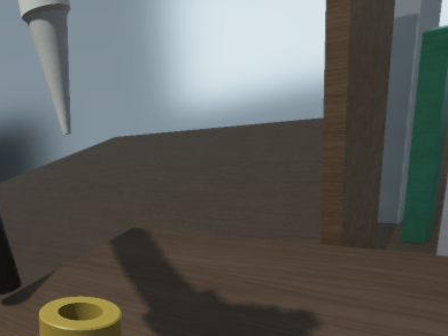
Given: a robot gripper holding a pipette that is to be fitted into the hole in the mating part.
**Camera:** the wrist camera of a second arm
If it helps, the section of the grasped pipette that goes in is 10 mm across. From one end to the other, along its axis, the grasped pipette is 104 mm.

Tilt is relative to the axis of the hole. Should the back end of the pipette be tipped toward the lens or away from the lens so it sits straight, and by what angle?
Toward the lens, 8°

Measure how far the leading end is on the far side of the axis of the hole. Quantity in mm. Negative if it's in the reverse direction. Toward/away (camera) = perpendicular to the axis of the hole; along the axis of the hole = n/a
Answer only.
25.8

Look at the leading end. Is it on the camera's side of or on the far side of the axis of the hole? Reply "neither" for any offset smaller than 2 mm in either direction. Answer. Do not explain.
Far side

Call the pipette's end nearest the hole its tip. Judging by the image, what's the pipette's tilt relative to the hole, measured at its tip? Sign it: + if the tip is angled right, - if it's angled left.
10°

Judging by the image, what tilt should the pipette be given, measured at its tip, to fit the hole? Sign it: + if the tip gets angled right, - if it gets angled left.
-10°
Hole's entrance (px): [80, 311]
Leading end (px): [67, 133]
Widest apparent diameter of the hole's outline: 45 px
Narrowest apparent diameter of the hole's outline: 18 px
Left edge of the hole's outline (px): [57, 311]
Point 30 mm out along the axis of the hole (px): [80, 186]
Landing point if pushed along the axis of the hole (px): [68, 276]
